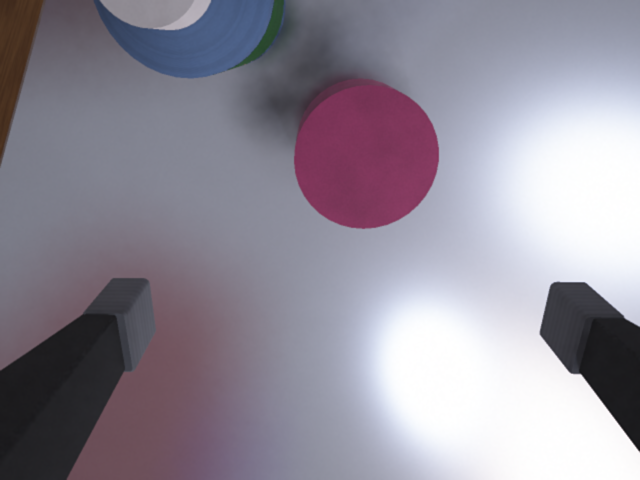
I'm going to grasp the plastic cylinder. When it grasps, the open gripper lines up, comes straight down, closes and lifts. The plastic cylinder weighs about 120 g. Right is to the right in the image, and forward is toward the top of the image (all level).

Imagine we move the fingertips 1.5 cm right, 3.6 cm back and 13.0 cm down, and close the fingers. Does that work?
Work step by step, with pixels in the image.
Open fingertips: (268, 239) and (449, 241)
Their height above the table: 2.3 cm
Way in: clear.
Between the pads: nothing. They close 0.7 cm to the side of it.
Answer: No.
